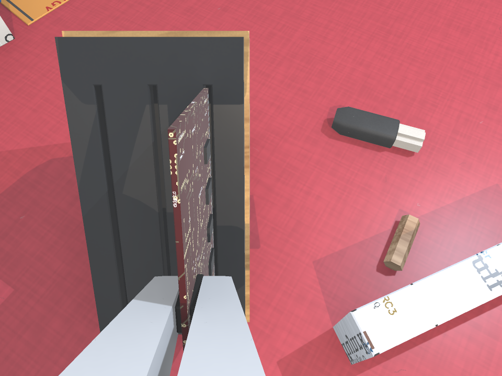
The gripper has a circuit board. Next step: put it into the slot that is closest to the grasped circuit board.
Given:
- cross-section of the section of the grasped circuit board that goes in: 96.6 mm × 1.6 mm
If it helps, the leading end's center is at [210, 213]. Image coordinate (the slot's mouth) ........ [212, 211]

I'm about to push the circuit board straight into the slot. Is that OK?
Yes. It's lined up and straight, so guide it straight in.
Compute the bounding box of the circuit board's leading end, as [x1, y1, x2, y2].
[204, 95, 216, 311]
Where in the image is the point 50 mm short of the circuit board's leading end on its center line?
[194, 286]
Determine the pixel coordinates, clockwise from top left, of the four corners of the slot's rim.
[204, 90], [211, 90], [218, 310], [212, 310]
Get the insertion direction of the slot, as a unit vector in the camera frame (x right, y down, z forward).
[0.00, -0.35, 0.94]
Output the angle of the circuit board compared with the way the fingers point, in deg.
0.1°
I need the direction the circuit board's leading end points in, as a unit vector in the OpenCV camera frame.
[0.00, -0.35, 0.94]
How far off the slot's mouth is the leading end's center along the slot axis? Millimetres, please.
2.4 mm
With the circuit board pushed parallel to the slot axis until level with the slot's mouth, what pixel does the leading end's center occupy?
[211, 211]
